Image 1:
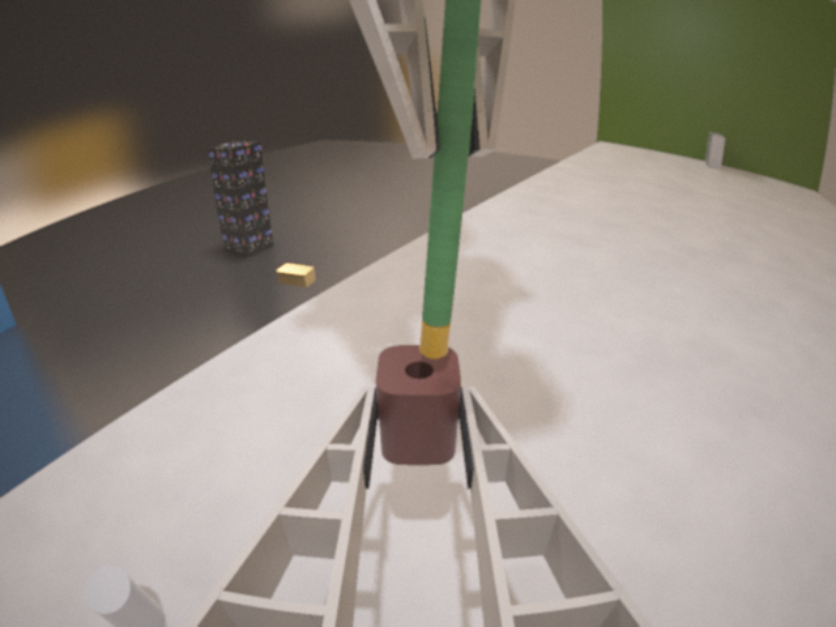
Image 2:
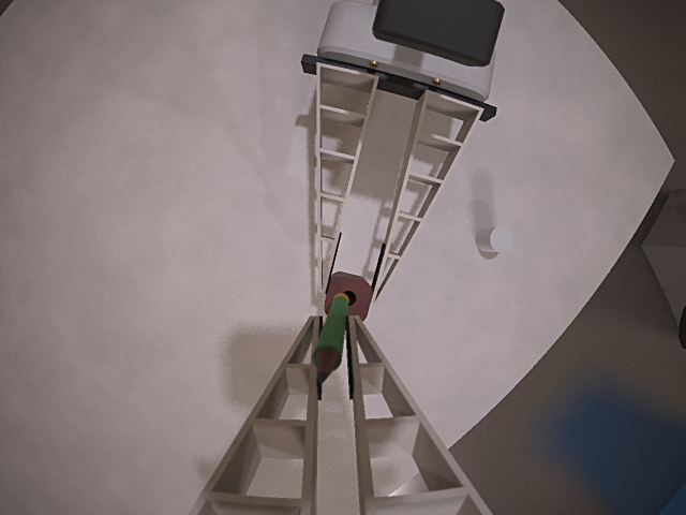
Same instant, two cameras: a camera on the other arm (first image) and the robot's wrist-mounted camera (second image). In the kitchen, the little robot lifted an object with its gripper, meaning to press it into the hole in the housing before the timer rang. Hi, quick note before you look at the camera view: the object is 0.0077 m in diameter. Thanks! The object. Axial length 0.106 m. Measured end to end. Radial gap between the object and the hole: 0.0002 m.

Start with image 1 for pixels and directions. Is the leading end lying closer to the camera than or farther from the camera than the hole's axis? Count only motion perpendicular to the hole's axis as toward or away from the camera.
farther
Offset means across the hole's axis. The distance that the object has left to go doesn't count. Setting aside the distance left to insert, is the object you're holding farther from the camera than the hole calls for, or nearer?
Farther
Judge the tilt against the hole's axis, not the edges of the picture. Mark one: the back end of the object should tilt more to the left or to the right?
left
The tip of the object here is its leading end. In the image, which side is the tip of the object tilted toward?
Left
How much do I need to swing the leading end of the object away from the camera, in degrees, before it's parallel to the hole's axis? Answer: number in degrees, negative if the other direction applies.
+1
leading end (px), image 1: (433, 352)
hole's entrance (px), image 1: (419, 370)
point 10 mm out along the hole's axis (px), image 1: (419, 340)
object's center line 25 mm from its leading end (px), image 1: (441, 268)
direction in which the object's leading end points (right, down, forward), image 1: [-0.06, 0.89, 0.46]
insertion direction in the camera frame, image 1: [0.00, 0.88, 0.47]
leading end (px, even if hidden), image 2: (341, 300)
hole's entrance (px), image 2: (348, 298)
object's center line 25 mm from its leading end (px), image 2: (338, 309)
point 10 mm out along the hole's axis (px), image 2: (349, 301)
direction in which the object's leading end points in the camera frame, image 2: [0.04, -0.02, 1.00]
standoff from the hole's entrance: 5.3 mm
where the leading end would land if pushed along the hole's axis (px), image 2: (341, 298)
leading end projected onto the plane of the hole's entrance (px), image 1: (432, 368)
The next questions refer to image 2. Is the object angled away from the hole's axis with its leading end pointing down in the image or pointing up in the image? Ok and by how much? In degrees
0°
